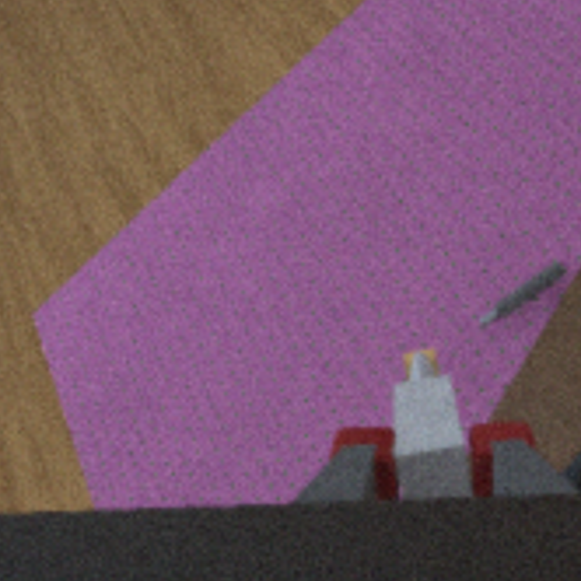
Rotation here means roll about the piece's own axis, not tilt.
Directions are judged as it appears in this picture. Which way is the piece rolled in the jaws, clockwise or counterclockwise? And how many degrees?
8 degrees counterclockwise
